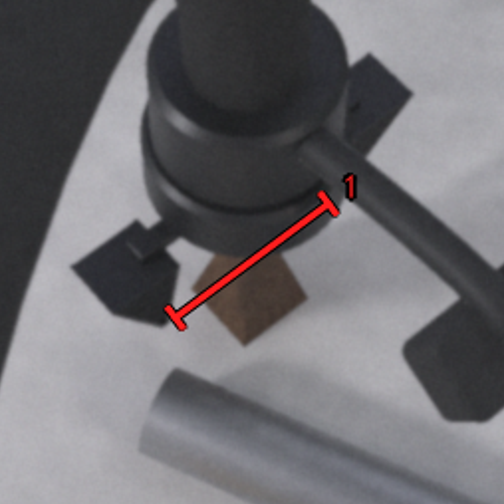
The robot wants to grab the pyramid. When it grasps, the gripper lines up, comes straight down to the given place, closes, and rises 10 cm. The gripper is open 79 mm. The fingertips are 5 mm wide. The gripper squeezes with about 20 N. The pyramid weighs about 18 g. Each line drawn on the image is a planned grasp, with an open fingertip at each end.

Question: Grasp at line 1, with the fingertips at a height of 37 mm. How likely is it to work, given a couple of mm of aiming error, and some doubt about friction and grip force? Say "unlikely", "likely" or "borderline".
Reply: likely
